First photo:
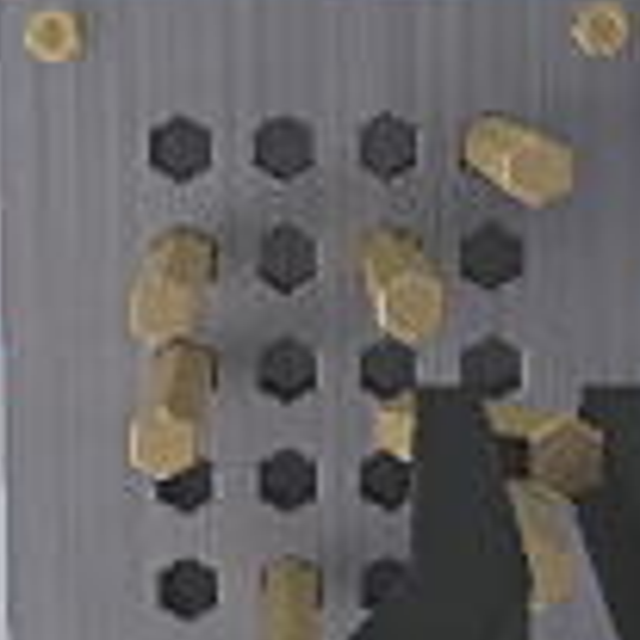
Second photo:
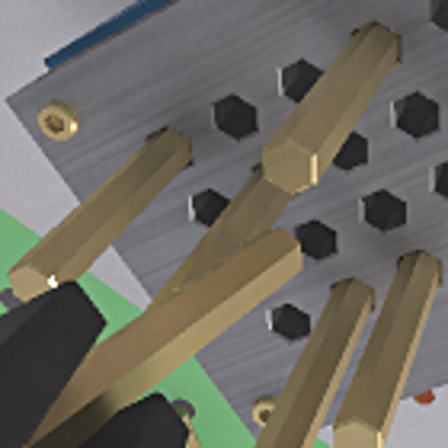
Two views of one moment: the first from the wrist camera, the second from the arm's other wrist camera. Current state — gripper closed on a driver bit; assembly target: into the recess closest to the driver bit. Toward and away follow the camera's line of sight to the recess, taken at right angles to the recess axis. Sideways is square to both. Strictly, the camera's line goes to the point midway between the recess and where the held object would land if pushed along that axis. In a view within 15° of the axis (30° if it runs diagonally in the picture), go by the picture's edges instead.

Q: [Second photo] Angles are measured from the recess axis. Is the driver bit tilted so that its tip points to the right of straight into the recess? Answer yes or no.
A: yes
